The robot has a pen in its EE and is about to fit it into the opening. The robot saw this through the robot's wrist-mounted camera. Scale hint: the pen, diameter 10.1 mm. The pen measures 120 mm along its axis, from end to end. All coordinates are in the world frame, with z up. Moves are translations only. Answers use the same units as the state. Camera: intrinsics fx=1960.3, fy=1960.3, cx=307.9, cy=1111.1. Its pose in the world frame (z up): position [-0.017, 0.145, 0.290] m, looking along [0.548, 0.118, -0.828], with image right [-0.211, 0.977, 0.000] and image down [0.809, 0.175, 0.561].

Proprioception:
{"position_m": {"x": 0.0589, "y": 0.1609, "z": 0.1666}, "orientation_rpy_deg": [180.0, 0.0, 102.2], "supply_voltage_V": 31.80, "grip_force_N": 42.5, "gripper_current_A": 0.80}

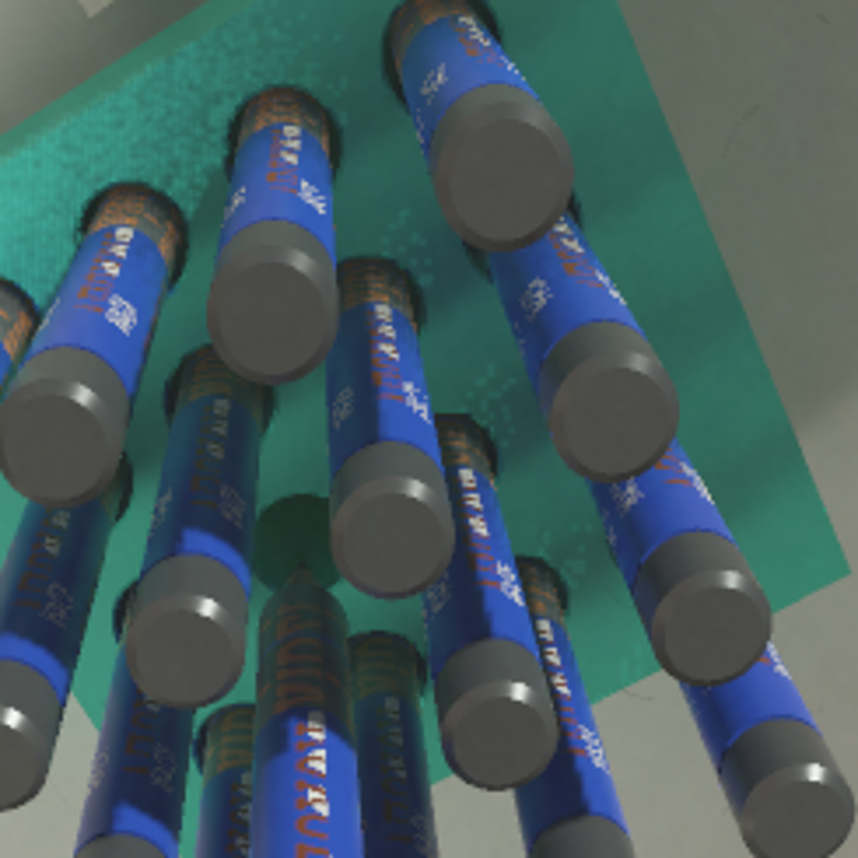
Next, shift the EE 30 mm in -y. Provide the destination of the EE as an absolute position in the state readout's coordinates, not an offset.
{"x": 0.0589, "y": 0.1309, "z": 0.1666}
